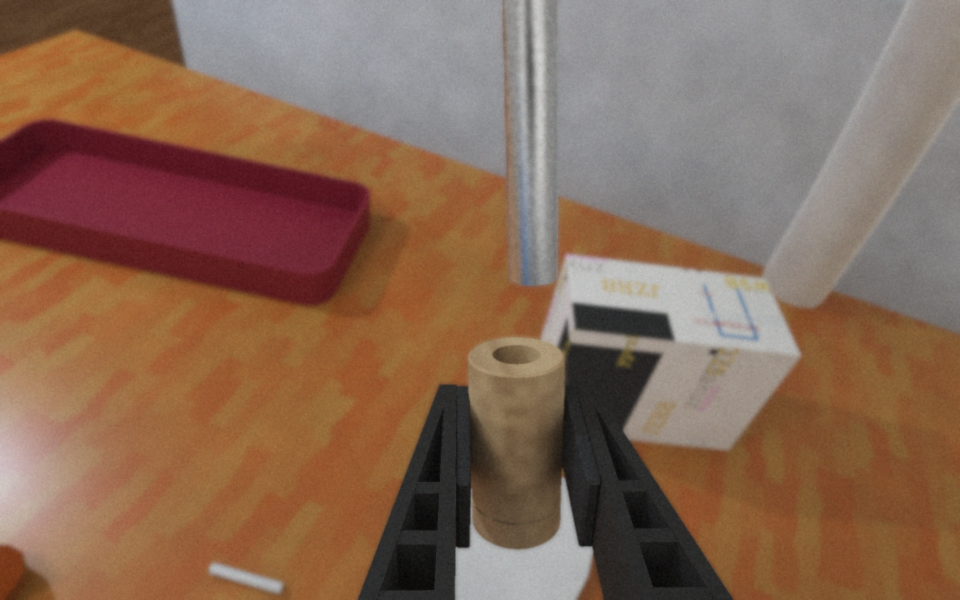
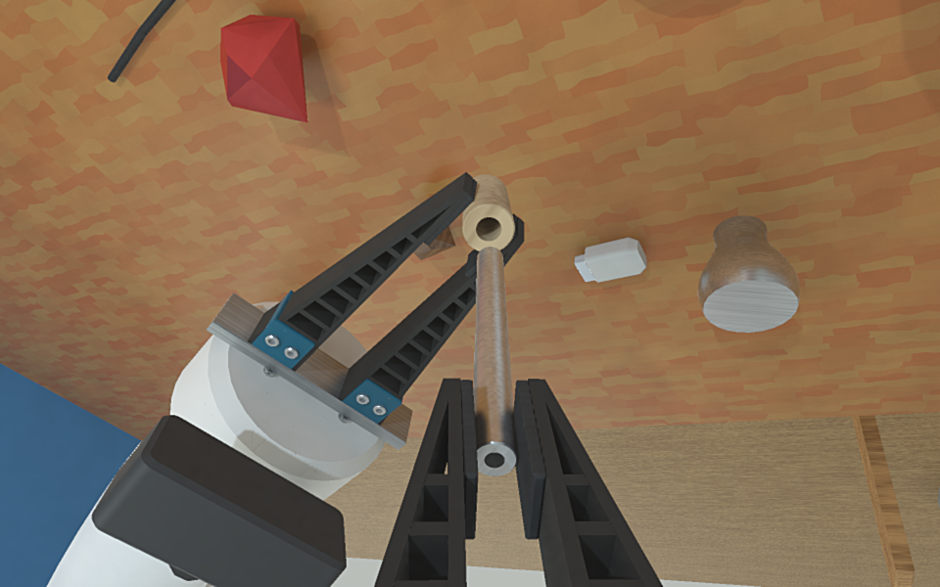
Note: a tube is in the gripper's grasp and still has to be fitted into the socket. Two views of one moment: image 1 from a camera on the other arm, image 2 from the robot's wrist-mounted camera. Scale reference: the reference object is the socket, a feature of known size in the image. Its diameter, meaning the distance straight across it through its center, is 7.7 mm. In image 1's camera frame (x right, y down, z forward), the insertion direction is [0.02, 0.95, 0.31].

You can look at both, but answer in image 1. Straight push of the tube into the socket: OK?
Not yet. Shift the tube 3 mm left and 2 mm away from the camera. Then slide it straight in.
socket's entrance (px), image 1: (516, 354)
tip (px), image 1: (533, 278)
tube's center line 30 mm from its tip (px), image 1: (530, 60)
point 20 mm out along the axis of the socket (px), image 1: (516, 230)
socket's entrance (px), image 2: (488, 229)
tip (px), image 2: (490, 258)
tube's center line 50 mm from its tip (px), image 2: (492, 358)
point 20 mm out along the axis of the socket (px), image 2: (491, 256)
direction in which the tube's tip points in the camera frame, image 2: [0.03, -0.46, 0.89]
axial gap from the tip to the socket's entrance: 13 mm
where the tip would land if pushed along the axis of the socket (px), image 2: (488, 240)
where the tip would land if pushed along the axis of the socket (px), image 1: (532, 360)
